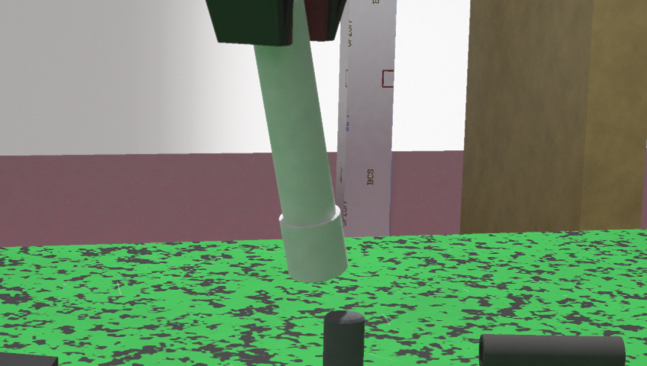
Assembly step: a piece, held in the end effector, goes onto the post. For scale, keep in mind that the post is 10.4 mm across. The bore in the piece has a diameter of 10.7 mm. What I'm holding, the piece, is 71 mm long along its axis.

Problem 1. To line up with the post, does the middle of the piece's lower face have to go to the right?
yes
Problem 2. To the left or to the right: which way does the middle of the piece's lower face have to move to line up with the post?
right
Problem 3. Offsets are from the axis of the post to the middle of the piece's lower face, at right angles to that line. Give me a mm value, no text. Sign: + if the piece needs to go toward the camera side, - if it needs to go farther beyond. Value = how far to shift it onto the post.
6.7
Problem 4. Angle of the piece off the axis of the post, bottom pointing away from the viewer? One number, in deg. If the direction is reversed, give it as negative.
+12
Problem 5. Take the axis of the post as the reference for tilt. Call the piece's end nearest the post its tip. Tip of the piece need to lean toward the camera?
Yes
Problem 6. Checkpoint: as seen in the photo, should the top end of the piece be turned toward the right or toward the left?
right
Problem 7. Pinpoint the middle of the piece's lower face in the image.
(318, 269)
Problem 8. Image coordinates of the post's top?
(344, 315)
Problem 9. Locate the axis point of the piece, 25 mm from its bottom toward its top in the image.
(303, 179)
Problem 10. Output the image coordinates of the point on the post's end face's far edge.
(344, 310)
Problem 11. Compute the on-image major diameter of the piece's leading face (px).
60
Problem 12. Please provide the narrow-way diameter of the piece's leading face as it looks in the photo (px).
27
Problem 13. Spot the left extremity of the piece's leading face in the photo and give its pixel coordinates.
(288, 272)
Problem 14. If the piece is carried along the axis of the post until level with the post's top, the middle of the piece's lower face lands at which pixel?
(317, 307)
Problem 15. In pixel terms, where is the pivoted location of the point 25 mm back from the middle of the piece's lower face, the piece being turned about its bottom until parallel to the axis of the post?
(320, 172)
